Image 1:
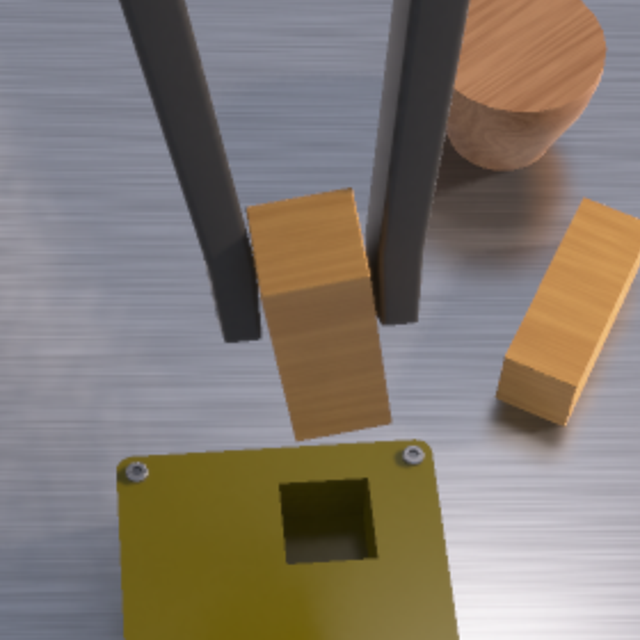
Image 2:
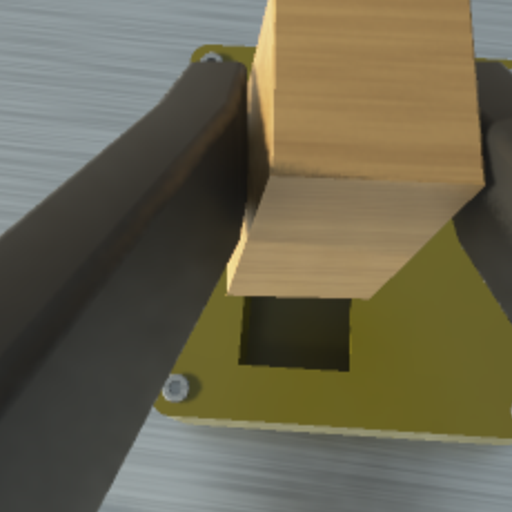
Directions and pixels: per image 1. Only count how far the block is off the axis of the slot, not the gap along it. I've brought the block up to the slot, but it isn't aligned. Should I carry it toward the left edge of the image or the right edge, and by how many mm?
The right edge, 1.3 mm
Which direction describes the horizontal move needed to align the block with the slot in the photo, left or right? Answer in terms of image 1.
Right
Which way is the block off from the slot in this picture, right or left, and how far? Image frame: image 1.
Left, 1.3 mm
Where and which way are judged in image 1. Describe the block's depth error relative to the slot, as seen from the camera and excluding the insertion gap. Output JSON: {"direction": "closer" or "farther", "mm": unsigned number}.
{"direction": "closer", "mm": 3.7}
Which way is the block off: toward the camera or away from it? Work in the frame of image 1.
Toward the camera, 3.7 mm.
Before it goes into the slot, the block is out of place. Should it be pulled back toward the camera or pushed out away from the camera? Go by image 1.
Pushed out
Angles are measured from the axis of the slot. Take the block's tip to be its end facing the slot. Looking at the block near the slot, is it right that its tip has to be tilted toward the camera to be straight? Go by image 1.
Yes
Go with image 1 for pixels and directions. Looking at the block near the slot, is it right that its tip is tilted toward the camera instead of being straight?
No
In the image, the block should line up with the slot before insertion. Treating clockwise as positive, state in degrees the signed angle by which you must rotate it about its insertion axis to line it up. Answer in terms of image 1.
+3.4°
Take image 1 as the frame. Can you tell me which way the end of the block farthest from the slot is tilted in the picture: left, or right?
Left
